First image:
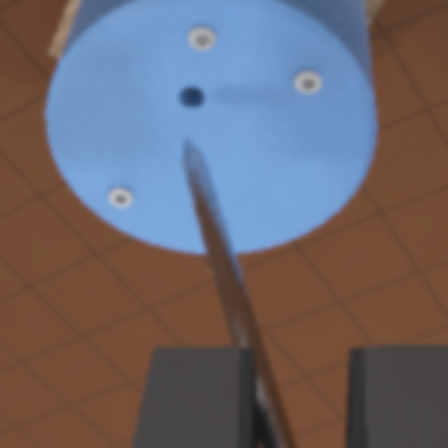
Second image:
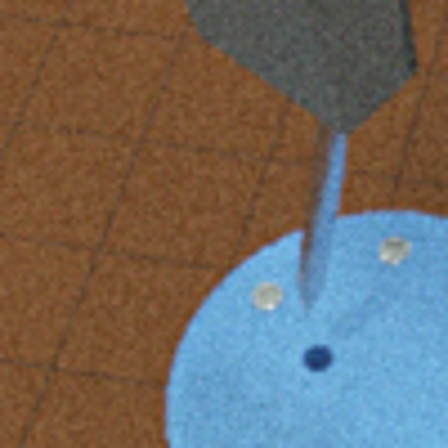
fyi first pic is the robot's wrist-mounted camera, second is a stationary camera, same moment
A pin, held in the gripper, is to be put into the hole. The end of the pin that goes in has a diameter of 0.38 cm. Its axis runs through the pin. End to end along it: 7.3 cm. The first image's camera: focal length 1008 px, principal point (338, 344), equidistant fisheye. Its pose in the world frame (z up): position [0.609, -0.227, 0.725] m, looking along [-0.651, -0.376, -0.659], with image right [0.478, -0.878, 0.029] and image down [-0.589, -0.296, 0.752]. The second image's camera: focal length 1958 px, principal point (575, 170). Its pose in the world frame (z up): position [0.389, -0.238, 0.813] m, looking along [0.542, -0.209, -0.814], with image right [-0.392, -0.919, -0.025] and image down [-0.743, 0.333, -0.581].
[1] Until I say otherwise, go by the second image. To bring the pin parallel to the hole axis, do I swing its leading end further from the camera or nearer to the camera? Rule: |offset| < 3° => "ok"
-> Further
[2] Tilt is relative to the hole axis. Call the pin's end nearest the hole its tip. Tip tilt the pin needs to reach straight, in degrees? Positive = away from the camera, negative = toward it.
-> +6°
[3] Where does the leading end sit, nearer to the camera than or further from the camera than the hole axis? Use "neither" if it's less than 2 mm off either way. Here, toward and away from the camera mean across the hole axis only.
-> neither
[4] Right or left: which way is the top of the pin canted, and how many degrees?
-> Right, 14 degrees
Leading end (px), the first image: (186, 138)
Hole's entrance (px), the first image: (191, 97)
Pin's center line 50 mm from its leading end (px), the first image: (268, 409)
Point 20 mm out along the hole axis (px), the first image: (180, 178)
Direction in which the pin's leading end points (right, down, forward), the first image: [-0.29, -0.76, 0.58]
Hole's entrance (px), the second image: (318, 358)
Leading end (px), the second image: (306, 313)
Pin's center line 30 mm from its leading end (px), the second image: (330, 143)
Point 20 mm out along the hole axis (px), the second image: (296, 274)
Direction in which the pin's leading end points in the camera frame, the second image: [-0.19, 0.70, 0.69]
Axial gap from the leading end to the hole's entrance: 10.8 mm
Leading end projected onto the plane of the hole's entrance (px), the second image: (318, 357)
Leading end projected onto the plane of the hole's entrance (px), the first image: (192, 96)
